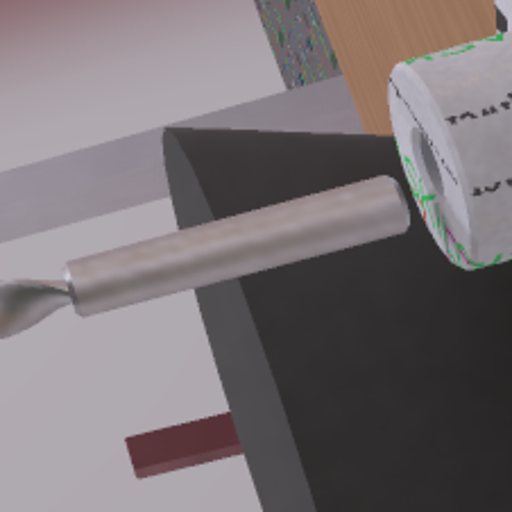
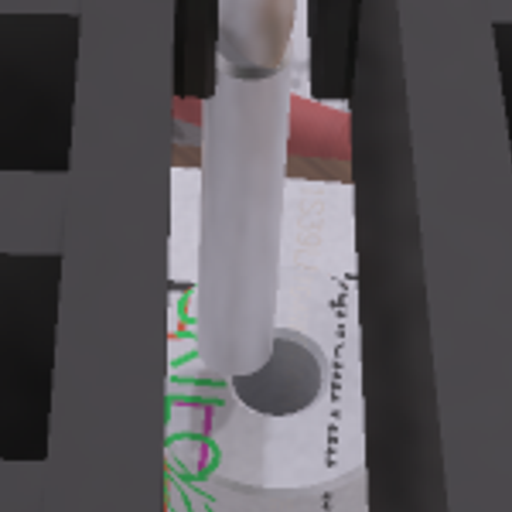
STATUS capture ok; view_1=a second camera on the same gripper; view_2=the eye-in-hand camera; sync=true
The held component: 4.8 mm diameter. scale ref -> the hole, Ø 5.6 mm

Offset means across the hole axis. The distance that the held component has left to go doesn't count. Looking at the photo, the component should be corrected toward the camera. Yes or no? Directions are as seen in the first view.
Yes

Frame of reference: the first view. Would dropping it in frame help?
No

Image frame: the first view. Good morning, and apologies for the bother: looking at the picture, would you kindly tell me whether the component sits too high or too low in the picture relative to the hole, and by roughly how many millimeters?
Too low, by 2.1 mm

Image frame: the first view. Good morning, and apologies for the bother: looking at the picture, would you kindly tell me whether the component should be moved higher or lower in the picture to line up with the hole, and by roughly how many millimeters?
Higher, by 2.1 mm
